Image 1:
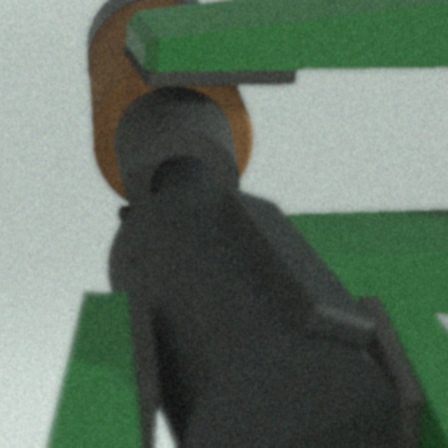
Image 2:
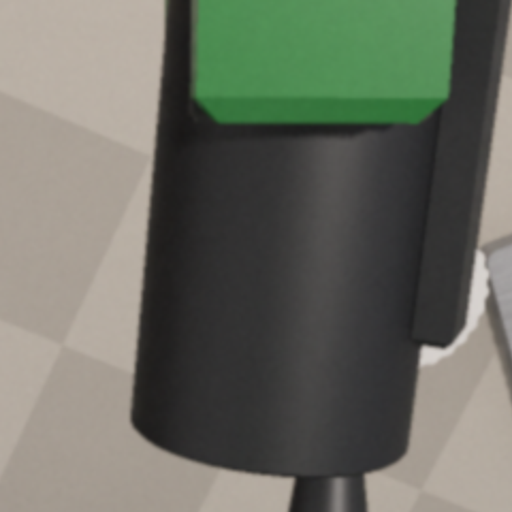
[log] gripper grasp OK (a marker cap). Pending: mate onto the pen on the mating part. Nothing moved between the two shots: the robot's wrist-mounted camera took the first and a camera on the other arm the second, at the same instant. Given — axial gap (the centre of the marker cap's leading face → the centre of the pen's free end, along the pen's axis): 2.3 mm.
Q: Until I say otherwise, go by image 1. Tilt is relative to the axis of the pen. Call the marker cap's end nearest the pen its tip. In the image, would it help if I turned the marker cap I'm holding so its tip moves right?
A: Yes

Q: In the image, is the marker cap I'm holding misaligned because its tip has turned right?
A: No

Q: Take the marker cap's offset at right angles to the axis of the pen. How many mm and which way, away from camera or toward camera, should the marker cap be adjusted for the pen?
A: 4.1 mm toward the camera.

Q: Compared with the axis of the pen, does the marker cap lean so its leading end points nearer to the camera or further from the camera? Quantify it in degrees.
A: 1° further
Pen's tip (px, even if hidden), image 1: (189,218)
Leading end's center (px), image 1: (189,262)
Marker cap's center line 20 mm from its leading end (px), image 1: (235,341)
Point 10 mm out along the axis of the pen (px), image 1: (198,255)
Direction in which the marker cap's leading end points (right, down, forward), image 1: [-0.09, -0.24, 0.97]
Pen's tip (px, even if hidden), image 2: (330,470)
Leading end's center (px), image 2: (267,434)
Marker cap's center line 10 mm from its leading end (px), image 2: (284,284)
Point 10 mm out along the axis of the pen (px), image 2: (338,318)
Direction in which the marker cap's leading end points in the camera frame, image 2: [-0.06, 0.96, 0.29]
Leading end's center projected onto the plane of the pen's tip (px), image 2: (265,468)
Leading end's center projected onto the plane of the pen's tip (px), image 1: (188,254)

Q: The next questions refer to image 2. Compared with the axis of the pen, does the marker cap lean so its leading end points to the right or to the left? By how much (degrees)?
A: 3° left
